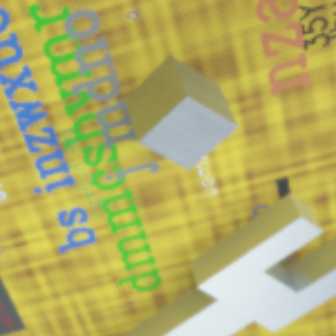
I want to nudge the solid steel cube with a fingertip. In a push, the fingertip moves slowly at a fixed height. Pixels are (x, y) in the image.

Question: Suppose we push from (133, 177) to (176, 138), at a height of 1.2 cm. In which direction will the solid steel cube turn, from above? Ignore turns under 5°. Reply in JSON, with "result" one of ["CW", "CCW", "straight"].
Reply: {"result": "CCW"}
